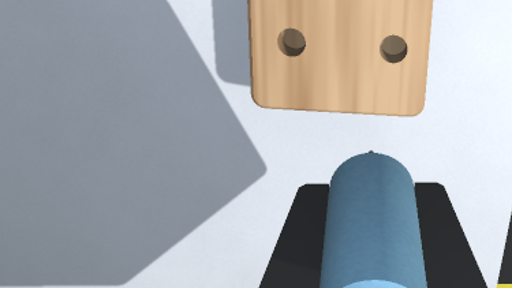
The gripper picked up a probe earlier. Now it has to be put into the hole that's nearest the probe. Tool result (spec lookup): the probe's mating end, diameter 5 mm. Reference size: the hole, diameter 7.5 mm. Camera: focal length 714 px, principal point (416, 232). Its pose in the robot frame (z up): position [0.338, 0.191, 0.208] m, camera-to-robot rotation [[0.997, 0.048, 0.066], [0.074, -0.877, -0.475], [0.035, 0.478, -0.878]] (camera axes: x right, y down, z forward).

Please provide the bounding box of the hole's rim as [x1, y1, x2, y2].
[379, 35, 407, 63]
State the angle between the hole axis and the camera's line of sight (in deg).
14.2 deg
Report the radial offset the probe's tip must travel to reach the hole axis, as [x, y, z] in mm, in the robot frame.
[4.4, -1.1, 0.0]
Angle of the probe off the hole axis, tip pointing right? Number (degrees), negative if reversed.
-1.5
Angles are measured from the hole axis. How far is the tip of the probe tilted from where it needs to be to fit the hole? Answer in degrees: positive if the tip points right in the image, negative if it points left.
-1.5°
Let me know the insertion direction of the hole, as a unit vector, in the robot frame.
[0.00, 0.00, -1.00]
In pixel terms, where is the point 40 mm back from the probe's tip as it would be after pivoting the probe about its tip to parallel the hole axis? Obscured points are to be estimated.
(364, 275)
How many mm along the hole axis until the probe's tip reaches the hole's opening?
Hard to tell when looking along the axis: roughly 58 to 79 mm. A look from the side would settle it.
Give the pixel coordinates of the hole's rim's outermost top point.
(393, 35)
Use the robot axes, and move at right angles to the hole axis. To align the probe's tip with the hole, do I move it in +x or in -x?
+x
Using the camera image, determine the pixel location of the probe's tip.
(371, 152)
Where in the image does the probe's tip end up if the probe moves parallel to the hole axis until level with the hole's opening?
(377, 43)
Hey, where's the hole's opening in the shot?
(393, 49)
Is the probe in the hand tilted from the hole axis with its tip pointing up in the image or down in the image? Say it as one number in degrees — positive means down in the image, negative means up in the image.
-1.8
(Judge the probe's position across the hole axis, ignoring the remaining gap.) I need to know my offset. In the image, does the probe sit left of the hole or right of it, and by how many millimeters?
Left of it, 4.3 mm
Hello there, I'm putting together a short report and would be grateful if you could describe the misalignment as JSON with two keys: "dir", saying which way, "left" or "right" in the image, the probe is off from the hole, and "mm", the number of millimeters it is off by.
{"dir": "left", "mm": 4.3}
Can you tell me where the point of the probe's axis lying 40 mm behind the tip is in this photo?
(373, 284)
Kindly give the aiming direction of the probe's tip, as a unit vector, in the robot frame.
[-0.03, 0.03, -1.00]
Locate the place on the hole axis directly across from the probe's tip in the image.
(396, 159)
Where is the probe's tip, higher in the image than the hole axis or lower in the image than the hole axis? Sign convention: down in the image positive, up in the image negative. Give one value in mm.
-1.5
